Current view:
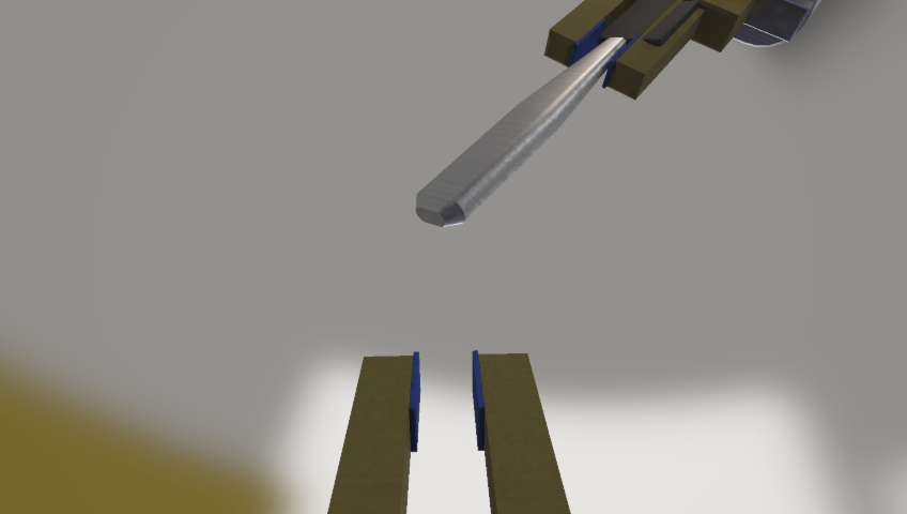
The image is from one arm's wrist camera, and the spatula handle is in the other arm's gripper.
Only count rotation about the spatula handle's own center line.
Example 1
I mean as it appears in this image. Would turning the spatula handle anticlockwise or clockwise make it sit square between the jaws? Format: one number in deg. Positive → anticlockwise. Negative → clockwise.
-24
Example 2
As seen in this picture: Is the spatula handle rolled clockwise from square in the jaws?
No
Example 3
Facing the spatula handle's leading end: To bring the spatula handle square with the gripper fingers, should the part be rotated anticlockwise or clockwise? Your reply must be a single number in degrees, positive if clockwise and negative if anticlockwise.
24
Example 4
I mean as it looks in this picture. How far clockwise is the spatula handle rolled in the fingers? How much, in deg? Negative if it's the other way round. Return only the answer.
-24
